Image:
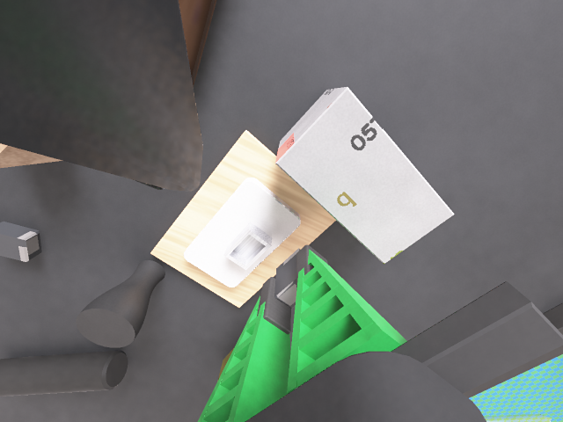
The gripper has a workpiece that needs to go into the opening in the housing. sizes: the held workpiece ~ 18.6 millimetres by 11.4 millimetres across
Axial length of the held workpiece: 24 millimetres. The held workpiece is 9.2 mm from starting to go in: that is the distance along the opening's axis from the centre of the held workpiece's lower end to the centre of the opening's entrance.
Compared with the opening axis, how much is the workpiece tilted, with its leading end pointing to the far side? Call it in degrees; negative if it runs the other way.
0
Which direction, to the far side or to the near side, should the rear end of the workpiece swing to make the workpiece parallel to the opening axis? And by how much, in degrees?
0 degrees
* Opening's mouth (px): [247, 250]
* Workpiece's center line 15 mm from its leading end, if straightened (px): [295, 281]
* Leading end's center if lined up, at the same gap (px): [244, 259]
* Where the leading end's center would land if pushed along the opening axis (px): [294, 253]
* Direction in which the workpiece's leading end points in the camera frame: [0.01, -0.45, 0.89]
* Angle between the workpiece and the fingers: 3 degrees
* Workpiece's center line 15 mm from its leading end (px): [295, 281]
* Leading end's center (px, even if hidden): [294, 262]
